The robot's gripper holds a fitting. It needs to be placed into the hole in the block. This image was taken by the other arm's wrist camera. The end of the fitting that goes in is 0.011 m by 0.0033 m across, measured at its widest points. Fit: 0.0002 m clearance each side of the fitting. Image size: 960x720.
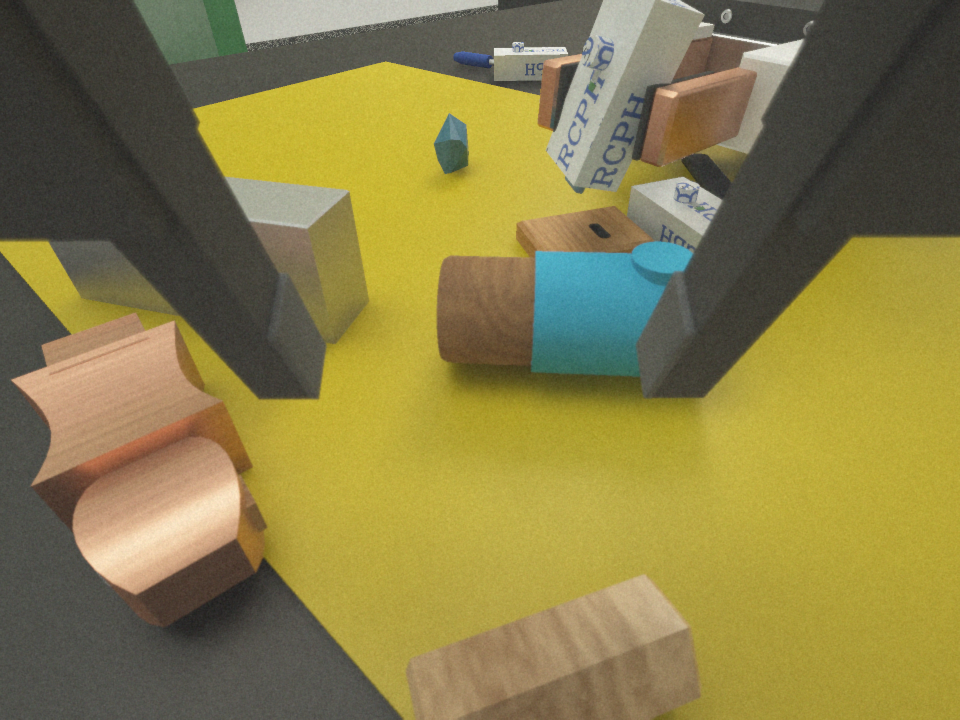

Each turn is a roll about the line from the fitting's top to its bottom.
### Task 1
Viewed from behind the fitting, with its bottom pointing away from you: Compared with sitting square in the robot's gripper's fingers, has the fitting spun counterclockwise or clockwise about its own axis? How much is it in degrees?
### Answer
Clockwise, 24°
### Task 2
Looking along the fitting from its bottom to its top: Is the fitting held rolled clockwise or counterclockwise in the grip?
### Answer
Counterclockwise
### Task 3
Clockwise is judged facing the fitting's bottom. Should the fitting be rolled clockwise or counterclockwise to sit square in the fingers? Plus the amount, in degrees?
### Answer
Clockwise, 24°
